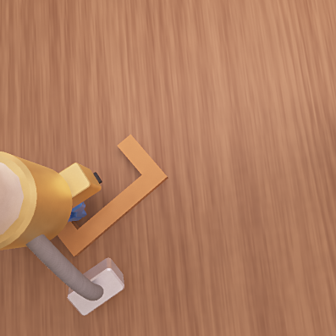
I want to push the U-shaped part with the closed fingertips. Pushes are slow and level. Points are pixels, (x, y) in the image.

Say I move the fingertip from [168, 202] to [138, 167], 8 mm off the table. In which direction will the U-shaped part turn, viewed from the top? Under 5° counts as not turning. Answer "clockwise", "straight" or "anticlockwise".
anticlockwise
